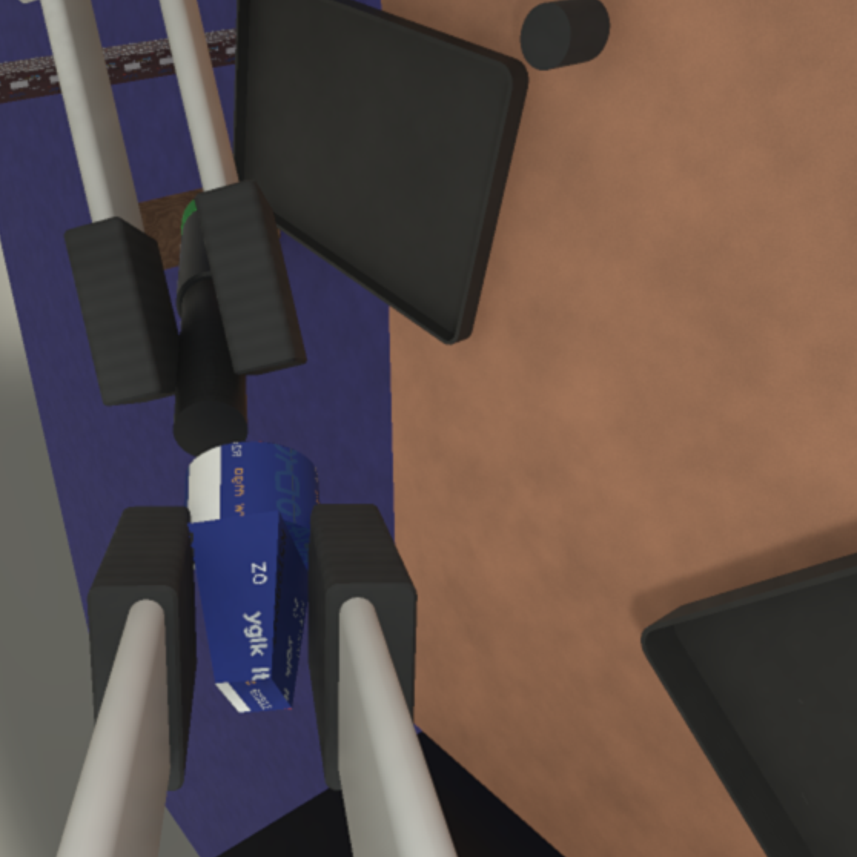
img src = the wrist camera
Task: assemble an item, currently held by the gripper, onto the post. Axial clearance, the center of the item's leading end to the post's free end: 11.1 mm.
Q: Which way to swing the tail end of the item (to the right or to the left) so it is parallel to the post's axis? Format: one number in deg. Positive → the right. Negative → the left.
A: 0
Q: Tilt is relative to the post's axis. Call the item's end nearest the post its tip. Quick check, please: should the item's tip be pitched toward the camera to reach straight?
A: No
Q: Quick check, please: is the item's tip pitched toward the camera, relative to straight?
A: Yes
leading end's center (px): (251, 478)
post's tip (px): (210, 430)
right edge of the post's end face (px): (247, 430)
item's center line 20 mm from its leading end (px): (253, 599)
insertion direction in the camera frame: [0.00, -0.62, 0.78]
